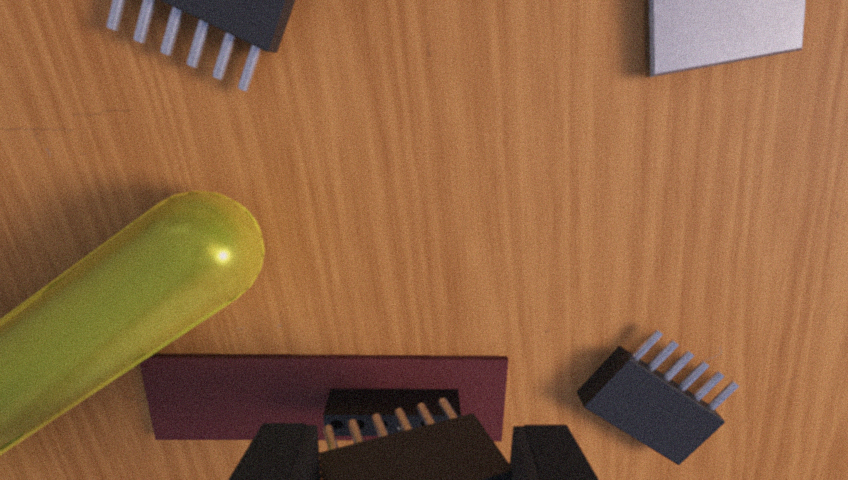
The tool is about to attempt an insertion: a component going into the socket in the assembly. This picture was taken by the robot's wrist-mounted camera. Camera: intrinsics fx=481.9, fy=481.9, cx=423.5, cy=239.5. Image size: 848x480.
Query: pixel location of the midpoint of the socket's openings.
[392, 425]
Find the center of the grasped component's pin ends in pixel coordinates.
[387, 414]
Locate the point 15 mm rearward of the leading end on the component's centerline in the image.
[411, 466]
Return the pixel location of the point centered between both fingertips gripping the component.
[415, 463]
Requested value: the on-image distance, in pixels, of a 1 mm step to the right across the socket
4.4
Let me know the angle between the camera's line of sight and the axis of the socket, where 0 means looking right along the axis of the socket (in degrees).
40 deg
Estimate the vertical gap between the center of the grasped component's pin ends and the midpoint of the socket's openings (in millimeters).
4.9 mm
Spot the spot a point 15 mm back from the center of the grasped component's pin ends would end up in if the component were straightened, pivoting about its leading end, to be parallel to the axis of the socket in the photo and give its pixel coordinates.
[382, 469]
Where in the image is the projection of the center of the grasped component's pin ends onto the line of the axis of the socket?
[391, 441]
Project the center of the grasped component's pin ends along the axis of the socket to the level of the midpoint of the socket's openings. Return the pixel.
[388, 399]
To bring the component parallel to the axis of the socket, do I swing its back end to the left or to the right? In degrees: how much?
Left, 20 deg
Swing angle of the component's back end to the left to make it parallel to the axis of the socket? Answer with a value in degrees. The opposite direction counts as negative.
+20
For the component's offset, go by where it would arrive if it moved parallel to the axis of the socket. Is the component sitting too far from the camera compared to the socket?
No
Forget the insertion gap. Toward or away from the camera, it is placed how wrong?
Too much toward the camera
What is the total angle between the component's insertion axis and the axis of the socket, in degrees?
20 deg
